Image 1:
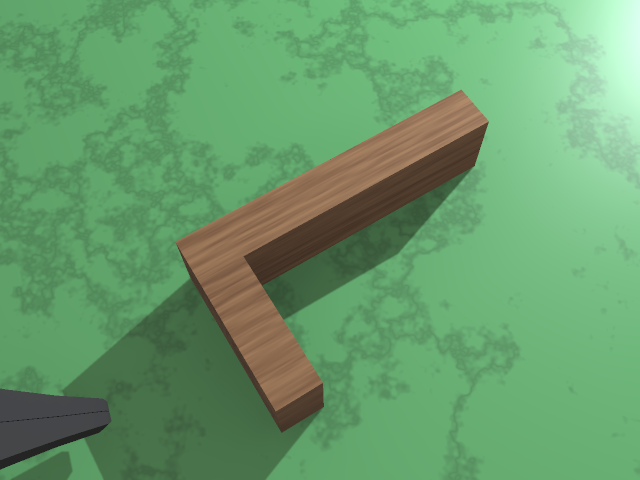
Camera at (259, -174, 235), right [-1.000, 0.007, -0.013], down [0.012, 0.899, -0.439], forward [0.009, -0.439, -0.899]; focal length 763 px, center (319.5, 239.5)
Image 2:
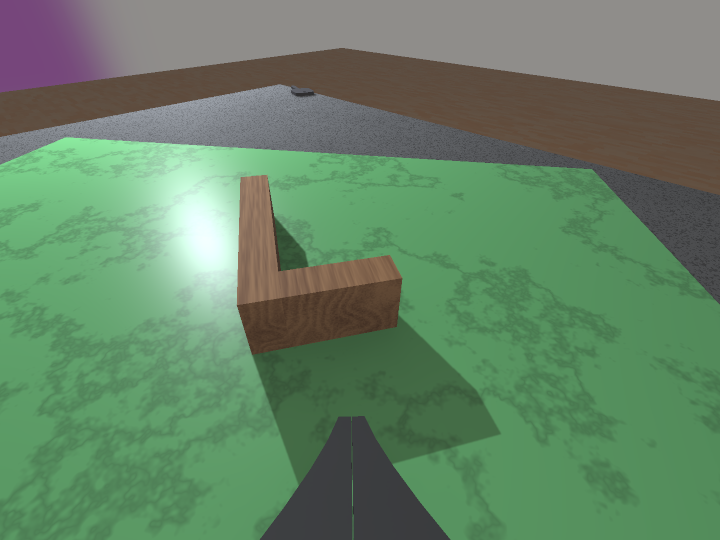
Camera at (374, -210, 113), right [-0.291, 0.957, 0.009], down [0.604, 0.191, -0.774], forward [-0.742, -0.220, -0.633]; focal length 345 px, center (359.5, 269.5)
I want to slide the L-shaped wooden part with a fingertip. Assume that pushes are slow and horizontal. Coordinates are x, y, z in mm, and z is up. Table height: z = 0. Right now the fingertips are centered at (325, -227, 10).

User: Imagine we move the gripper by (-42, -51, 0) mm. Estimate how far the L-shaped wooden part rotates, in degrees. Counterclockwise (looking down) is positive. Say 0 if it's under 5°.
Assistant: -9

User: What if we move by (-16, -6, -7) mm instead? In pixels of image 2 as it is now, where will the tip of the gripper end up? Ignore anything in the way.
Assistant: (350, 387)

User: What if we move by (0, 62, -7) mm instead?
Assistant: (562, 502)

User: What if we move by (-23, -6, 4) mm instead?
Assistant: (355, 353)
